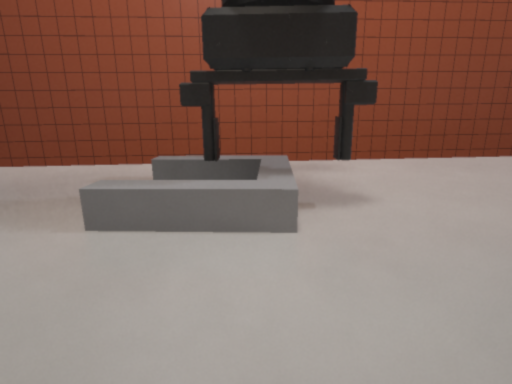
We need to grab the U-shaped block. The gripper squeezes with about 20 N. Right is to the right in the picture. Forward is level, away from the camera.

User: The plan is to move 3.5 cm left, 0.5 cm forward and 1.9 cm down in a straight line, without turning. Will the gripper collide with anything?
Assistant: Yes
